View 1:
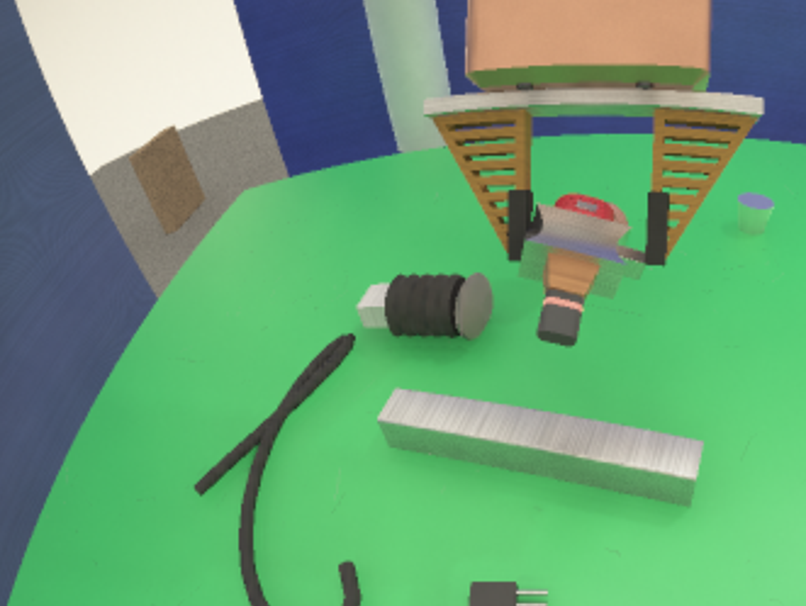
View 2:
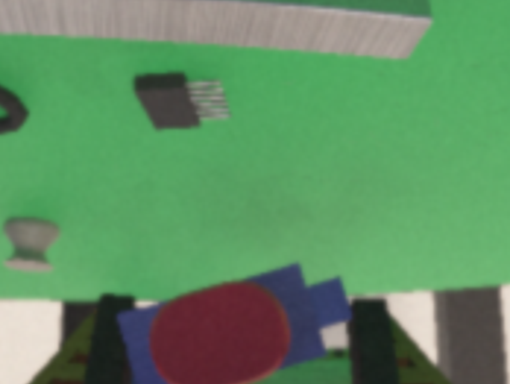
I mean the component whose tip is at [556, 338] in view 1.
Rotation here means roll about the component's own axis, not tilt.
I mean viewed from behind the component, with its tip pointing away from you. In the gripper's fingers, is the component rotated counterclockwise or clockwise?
counterclockwise

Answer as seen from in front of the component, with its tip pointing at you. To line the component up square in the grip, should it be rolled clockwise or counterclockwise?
counterclockwise

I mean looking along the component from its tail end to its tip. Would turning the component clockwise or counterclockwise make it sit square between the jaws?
clockwise

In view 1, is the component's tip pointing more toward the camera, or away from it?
toward
